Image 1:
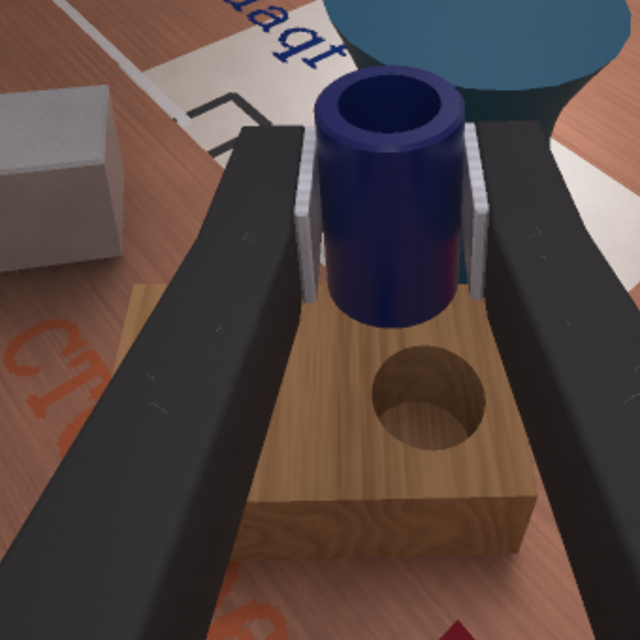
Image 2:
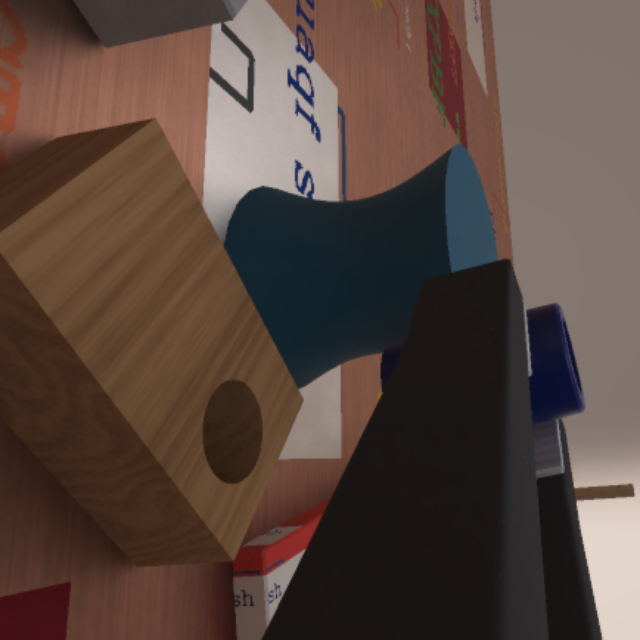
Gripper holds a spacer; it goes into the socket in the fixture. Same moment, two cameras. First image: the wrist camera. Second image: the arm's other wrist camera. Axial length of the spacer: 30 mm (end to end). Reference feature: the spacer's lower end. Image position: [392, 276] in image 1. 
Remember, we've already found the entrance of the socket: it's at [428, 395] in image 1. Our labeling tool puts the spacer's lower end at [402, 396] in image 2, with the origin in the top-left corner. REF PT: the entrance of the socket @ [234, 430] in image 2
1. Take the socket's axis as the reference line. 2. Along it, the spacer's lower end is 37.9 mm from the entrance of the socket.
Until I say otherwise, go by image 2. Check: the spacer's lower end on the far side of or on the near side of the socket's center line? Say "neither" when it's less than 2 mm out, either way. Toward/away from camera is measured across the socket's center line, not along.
Near side
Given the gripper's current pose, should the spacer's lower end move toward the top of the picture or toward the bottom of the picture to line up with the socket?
Down
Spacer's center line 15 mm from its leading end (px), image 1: [391, 194]
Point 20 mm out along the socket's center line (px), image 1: [440, 324]
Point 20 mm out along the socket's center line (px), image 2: [330, 421]
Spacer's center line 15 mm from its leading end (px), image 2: [486, 376]
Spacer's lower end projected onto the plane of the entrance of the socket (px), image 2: [202, 416]
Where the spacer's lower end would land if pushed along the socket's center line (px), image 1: [377, 421]
